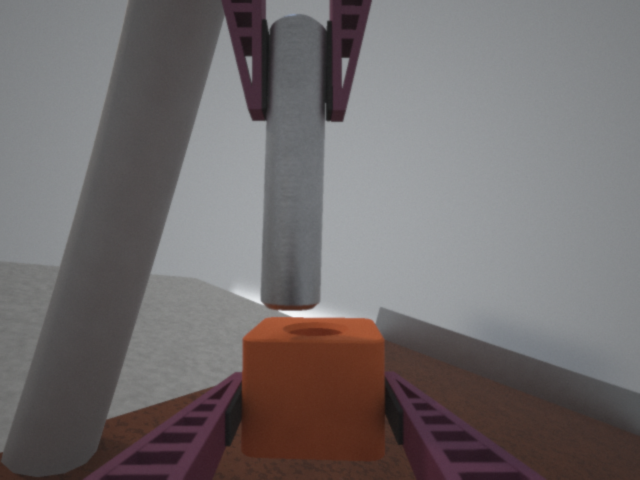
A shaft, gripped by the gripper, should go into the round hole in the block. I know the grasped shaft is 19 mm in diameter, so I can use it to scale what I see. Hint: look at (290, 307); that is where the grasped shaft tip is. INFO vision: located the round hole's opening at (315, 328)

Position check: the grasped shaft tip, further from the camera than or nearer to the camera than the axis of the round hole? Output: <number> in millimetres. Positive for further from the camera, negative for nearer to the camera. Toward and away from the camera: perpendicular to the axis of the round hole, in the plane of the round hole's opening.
-12

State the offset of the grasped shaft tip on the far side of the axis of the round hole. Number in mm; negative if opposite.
-12

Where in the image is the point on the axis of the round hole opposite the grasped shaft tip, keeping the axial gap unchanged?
(315, 302)

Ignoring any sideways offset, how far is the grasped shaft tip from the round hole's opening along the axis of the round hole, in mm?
9 mm

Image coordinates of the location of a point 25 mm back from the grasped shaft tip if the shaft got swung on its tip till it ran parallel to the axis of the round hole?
(290, 228)

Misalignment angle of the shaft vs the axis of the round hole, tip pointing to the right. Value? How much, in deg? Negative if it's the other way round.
-1

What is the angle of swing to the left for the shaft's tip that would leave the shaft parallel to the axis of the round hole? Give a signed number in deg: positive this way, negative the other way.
-1

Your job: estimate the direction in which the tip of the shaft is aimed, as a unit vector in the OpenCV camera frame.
[-0.03, 1.00, -0.04]

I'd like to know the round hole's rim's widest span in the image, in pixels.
56

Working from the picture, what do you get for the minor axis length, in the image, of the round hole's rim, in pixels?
12

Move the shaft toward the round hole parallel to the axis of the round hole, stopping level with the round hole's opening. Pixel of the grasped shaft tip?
(290, 336)

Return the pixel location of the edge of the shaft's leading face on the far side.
(291, 303)

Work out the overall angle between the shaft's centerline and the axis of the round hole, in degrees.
2
